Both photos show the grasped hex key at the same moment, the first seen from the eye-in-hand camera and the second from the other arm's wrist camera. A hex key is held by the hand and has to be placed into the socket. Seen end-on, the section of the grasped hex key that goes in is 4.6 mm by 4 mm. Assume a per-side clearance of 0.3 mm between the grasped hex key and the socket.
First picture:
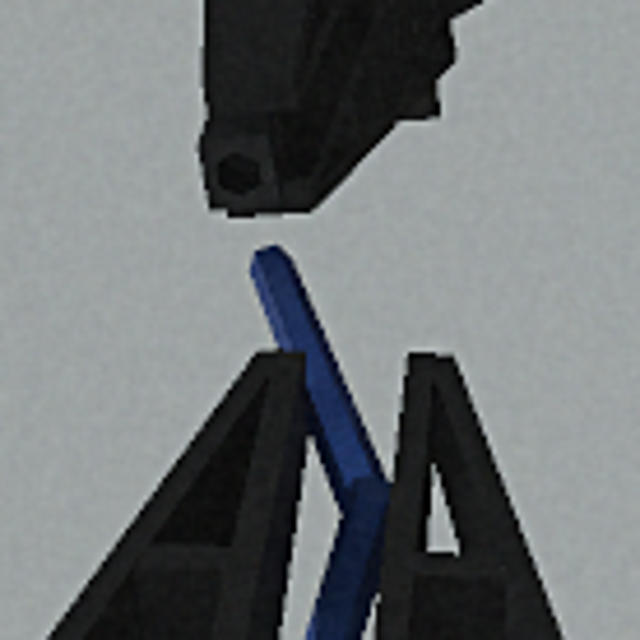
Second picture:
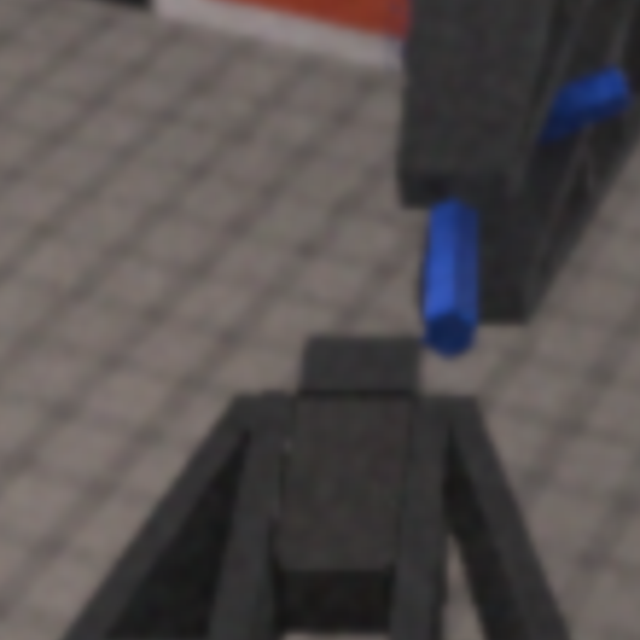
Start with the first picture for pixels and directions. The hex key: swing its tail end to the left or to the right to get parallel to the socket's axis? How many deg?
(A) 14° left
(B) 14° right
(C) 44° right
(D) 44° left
A
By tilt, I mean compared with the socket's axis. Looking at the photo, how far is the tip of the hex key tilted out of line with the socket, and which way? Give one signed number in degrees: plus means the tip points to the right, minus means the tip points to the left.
-14°
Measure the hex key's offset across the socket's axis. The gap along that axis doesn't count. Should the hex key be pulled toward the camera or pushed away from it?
pulled
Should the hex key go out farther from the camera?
No
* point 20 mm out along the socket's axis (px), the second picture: (385, 222)
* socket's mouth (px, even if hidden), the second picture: (365, 376)
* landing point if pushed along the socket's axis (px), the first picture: (280, 218)
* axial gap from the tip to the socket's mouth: 10.1 mm
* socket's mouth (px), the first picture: (238, 174)
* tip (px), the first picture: (270, 263)
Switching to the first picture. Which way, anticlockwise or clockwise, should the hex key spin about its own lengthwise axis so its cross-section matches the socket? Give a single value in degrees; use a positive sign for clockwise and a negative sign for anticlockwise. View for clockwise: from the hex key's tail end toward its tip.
-23
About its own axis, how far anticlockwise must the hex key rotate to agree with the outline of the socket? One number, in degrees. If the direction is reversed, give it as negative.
+23
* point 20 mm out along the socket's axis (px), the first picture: (211, 264)
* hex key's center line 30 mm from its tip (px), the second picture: (454, 217)
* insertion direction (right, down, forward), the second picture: [-0.01, 0.58, -0.81]
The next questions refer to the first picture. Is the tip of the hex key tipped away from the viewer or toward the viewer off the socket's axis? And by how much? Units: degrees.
away, 8°
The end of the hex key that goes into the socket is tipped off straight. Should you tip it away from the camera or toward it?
toward
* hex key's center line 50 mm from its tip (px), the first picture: (371, 513)
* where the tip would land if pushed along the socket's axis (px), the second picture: (442, 416)
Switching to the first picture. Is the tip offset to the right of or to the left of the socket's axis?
right
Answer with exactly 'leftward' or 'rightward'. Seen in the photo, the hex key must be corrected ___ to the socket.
leftward
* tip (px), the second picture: (449, 334)
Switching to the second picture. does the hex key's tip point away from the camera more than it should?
no
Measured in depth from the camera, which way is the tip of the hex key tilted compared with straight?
Toward the camera
